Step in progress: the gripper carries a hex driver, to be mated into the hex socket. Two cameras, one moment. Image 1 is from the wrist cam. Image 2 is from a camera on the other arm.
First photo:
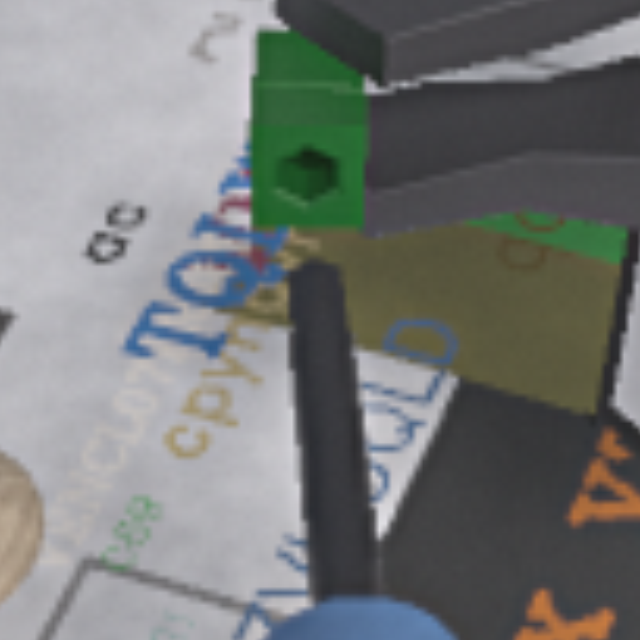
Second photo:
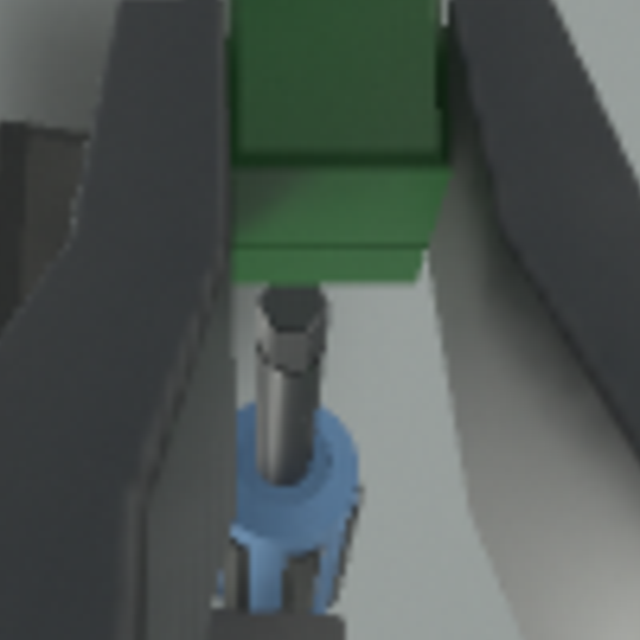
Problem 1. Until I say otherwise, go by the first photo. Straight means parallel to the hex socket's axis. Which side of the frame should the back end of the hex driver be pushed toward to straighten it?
Left
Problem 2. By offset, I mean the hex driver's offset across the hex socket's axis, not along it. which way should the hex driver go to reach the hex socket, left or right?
left
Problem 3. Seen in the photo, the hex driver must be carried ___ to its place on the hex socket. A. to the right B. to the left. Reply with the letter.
B
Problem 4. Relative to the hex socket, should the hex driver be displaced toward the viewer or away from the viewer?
Away from the viewer
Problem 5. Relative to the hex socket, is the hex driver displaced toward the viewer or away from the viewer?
Toward the viewer
